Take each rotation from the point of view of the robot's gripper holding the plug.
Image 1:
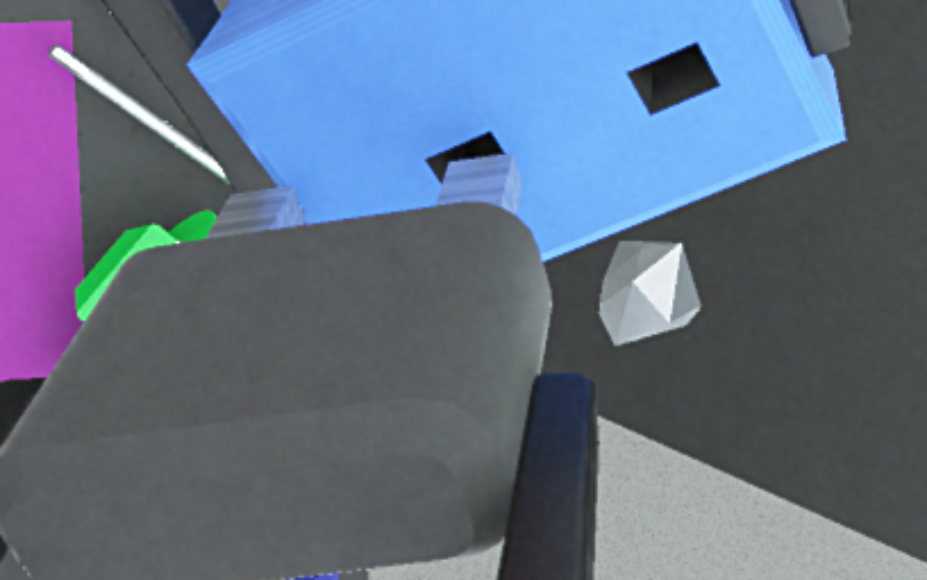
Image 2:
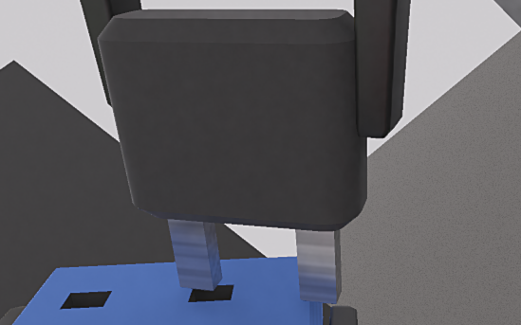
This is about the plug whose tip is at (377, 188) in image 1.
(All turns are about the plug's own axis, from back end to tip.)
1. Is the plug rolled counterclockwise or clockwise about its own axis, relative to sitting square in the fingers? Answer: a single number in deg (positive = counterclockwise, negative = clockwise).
8.7
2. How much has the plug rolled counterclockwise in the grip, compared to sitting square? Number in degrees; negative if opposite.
8.7
